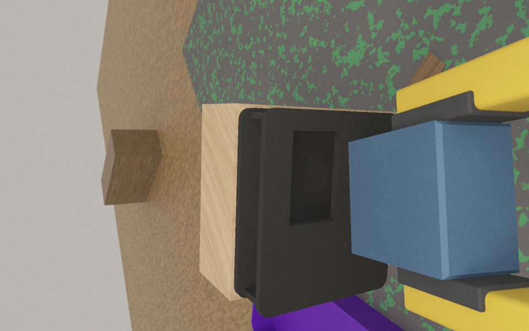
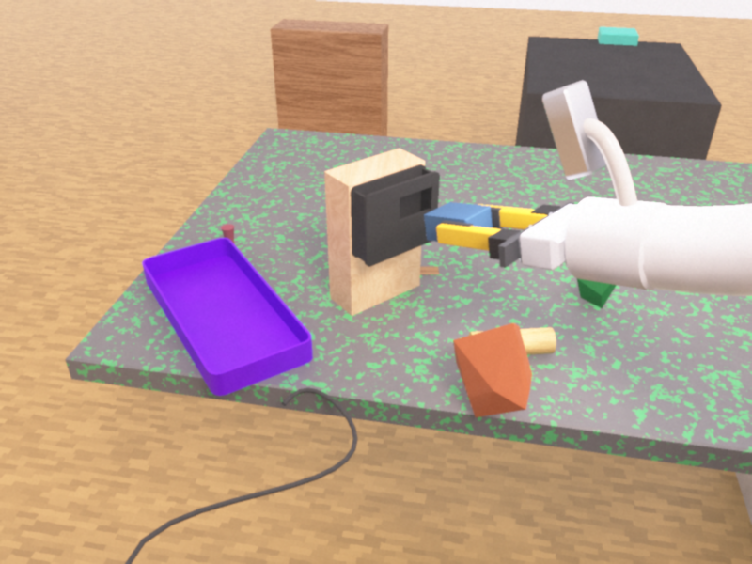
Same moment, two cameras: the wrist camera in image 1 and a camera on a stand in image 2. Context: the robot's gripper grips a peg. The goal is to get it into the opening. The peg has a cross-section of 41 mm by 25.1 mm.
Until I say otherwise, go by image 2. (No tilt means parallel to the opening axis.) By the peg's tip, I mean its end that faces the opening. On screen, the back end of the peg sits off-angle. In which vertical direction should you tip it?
Down
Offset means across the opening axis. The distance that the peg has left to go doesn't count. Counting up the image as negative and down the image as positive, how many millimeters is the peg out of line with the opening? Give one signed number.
+3.5 mm
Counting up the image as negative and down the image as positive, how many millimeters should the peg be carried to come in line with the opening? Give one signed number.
-3.5 mm
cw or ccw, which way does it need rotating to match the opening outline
ccw
